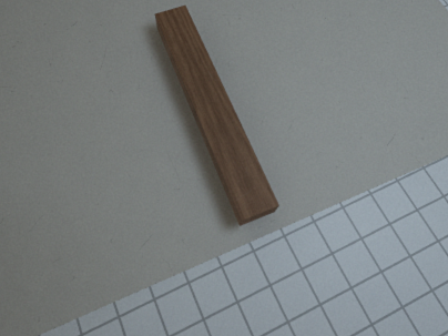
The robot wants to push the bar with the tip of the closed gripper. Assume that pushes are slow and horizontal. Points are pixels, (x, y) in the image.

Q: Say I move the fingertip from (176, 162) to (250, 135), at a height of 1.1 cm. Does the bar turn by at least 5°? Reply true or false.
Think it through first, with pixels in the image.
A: In the image, it goes mostly right.
The center of mass is at (210, 105).
The push's line passes below the center of mass.
Pushing right, below the center of mass, turns it counterclockwise.
Answer: true
